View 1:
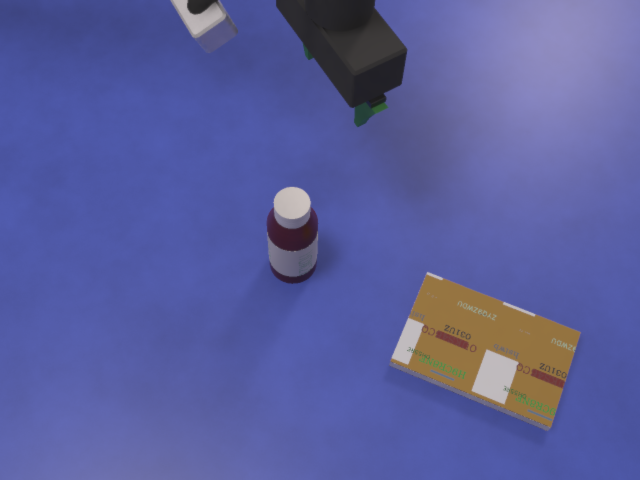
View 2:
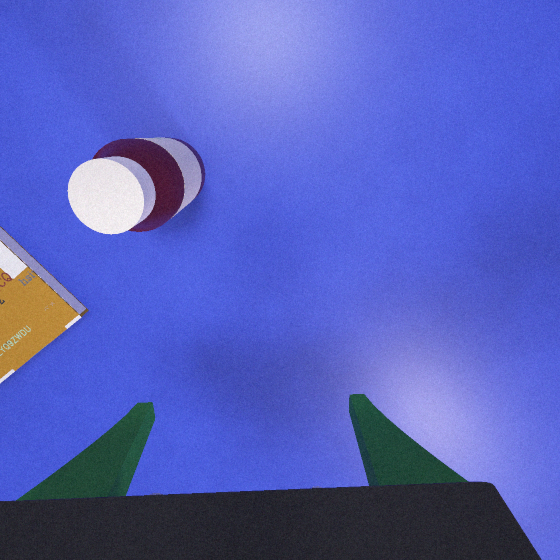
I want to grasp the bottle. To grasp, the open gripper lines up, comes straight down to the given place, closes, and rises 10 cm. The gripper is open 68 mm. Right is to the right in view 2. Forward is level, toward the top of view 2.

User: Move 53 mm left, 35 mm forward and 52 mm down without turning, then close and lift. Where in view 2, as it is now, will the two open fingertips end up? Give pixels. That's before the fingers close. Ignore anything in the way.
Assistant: (57, 267) and (212, 261)

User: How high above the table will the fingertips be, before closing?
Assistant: 90 mm

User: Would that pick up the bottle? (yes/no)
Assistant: no
